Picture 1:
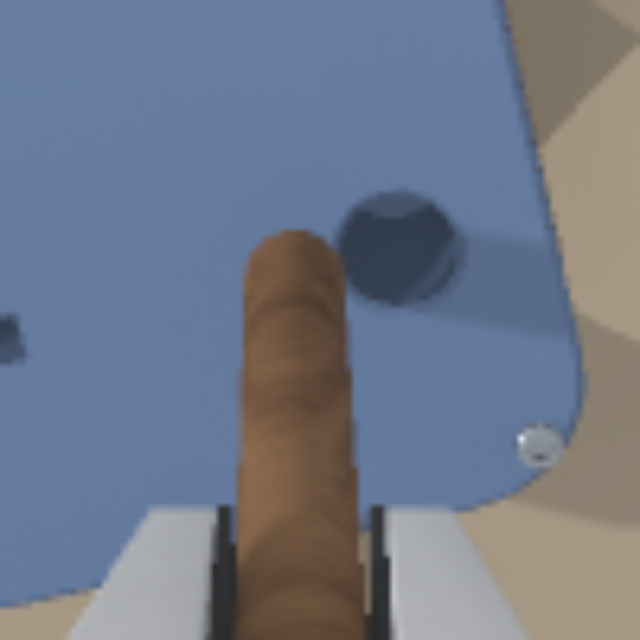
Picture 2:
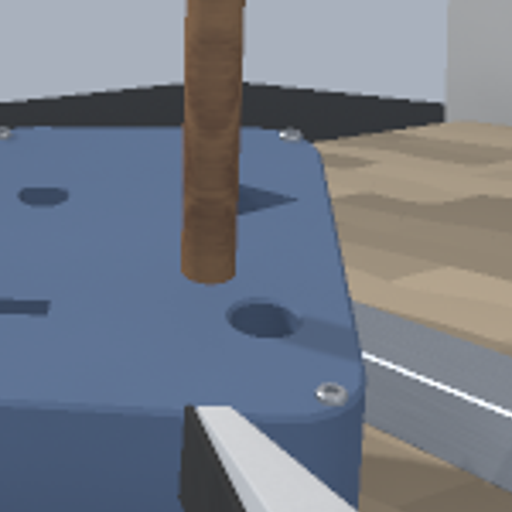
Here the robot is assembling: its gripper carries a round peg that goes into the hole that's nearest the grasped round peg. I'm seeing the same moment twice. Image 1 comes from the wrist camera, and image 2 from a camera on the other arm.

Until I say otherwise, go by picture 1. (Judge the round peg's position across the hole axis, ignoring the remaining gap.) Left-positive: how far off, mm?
9 mm
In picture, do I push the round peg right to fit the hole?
Yes
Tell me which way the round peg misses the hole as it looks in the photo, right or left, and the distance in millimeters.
Left, 9 millimeters
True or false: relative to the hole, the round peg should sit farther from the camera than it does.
True
